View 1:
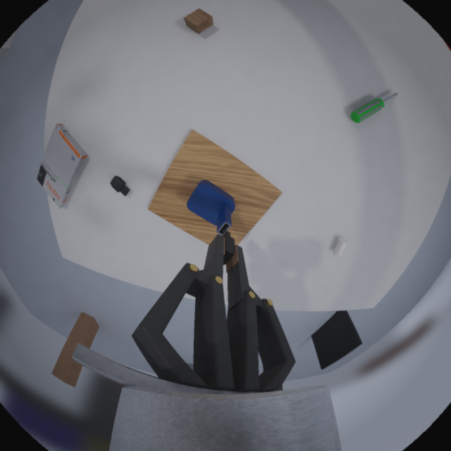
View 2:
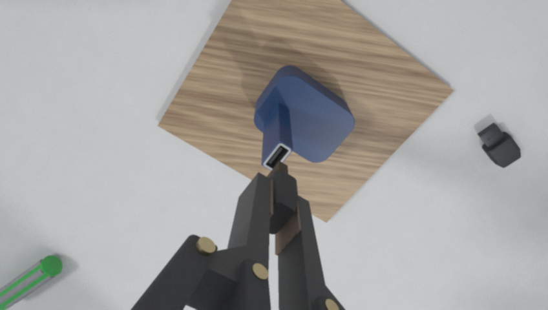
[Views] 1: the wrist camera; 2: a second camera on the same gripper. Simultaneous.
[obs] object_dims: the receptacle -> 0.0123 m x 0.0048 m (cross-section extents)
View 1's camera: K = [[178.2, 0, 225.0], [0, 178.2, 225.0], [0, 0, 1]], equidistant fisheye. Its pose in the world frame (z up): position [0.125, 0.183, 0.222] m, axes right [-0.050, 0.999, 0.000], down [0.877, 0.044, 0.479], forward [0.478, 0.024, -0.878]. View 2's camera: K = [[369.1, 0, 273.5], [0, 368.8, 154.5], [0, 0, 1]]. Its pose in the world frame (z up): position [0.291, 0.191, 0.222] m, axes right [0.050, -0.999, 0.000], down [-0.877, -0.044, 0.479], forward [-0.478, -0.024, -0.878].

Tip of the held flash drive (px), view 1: (224, 236)
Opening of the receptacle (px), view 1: (224, 228)
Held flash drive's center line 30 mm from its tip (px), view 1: (224, 257)
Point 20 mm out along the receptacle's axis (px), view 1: (223, 240)
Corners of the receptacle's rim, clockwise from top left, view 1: (225, 222), (229, 225), (222, 234), (218, 232)
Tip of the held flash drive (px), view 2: (275, 173)
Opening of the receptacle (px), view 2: (277, 157)
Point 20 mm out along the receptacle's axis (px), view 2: (277, 181)
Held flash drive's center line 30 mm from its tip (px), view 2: (275, 217)
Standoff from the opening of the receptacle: 13.2 mm
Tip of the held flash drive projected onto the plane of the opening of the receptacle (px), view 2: (275, 157)
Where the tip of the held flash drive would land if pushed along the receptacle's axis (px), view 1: (224, 228)

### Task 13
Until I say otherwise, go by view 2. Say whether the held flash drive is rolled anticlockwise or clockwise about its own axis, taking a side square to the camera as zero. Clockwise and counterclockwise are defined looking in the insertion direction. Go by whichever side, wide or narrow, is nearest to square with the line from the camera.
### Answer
Clockwise

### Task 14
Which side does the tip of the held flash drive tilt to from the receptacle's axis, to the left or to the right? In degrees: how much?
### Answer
0°

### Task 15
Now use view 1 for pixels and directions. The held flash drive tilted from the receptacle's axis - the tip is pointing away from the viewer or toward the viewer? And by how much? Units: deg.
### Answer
0°
